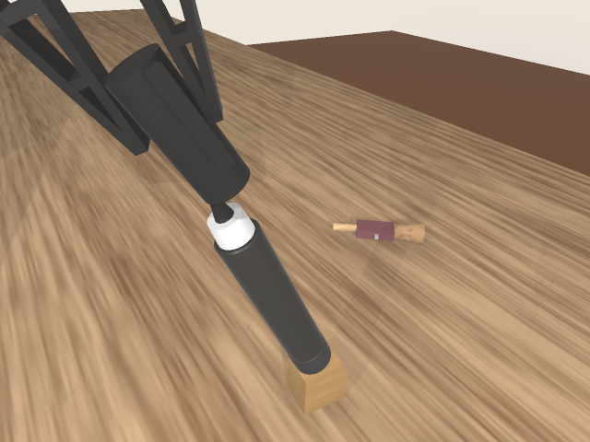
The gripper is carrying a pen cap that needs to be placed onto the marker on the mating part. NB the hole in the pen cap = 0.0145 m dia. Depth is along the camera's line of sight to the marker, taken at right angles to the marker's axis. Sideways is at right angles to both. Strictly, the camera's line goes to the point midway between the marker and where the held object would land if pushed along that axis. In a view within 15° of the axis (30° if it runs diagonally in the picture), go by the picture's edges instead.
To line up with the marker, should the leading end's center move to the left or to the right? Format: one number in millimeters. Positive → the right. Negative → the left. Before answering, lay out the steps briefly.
Leading end at (227, 184), marker at (216, 202)
Gap along the axis ≈ 3.7 mm
Pushed straight on, it lands at (232, 193)
Its miss has a component of 18.5 px to the right
Scale that way ≈ 3.34 px/mm
Offset = 18.5 / 3.34 = 5.5 mm
So: -5.5

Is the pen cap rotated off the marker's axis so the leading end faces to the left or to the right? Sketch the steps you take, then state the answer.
Leading end at (227, 184)
30 mm back along its center line: (162, 104)
If it were straight, that would be at (175, 97)
The difference has a component of 14.7 px to the left
At about 3.95 px/mm, that's 14.7 / 3.95 = 3.7 mm
Its tail end leans asin(3.7 / 30) = 7° that way, so its leading end points to the right
So: Right
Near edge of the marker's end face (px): (217, 205)
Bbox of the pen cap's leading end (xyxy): [203, 165, 250, 205]
